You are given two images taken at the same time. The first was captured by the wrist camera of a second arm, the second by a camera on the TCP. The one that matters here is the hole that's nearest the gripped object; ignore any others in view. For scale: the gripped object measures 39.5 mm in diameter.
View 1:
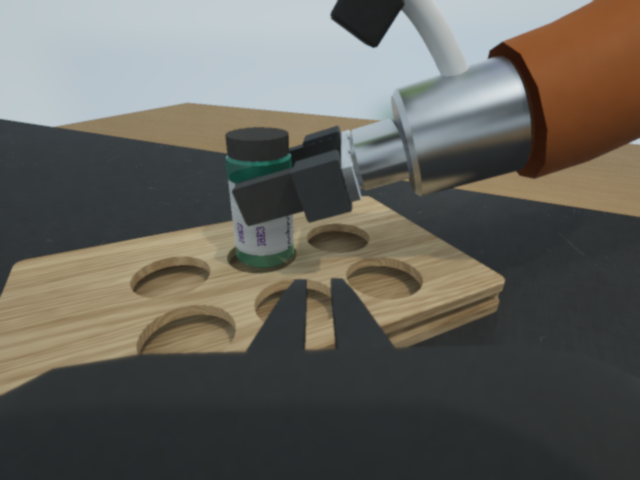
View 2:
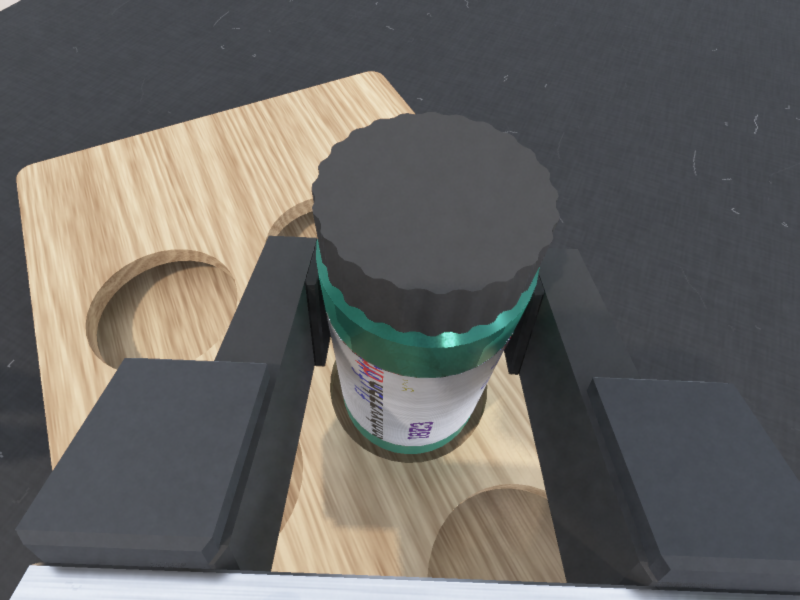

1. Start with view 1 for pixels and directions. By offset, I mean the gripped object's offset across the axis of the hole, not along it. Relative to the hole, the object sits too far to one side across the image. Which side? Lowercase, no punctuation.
right
